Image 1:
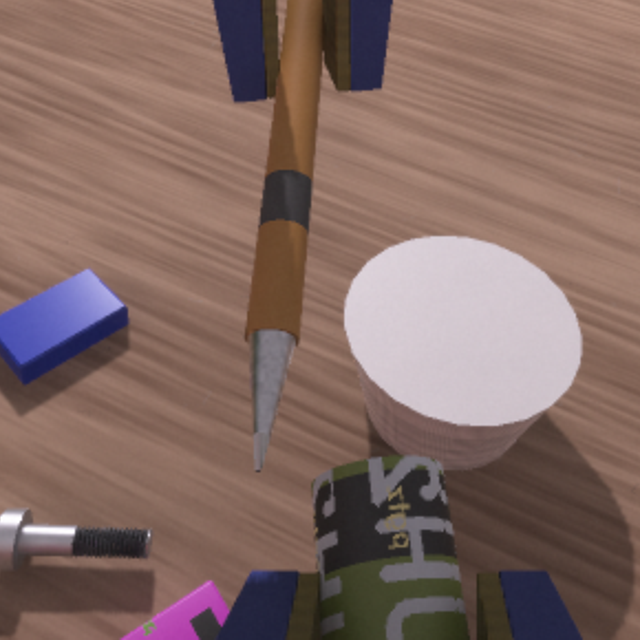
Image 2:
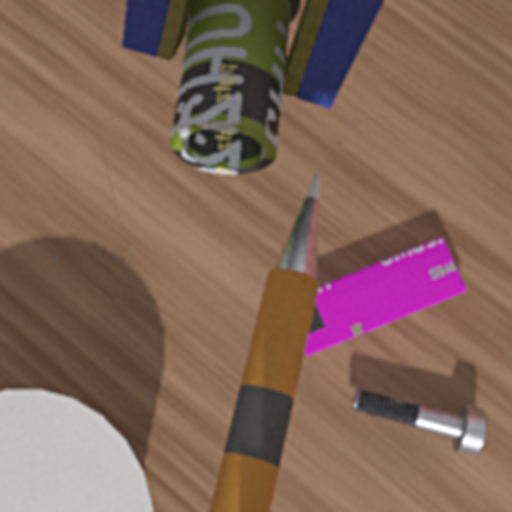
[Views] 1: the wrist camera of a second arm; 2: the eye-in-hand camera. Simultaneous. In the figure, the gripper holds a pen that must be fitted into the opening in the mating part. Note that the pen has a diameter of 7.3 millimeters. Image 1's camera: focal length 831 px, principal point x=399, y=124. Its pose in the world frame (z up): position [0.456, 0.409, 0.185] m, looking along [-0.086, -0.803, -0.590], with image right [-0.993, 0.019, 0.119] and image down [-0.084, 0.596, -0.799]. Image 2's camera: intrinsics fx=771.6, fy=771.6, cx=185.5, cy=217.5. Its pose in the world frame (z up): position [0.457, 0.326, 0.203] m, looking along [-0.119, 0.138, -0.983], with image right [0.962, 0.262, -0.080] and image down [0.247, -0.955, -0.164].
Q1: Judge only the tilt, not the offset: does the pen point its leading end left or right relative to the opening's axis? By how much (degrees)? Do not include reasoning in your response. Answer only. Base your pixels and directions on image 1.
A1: Left, 8°
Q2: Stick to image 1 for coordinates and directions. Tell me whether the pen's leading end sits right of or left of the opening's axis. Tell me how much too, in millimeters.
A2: Left, 14.3 mm
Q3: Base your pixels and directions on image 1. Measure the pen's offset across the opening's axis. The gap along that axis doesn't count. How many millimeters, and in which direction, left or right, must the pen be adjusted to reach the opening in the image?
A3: 14.3 mm, right
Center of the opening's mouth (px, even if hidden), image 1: x=377, y=477
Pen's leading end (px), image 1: x=258, y=471
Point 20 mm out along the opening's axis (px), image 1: x=360, y=325
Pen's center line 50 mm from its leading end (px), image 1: x=292, y=142
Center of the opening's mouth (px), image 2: x=223, y=149
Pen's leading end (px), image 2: x=317, y=174
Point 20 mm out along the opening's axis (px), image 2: x=206, y=275
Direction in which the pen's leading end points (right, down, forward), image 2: [0.27, -0.88, 0.39]
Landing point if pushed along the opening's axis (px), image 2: x=318, y=161
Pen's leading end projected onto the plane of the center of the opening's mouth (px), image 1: x=258, y=490
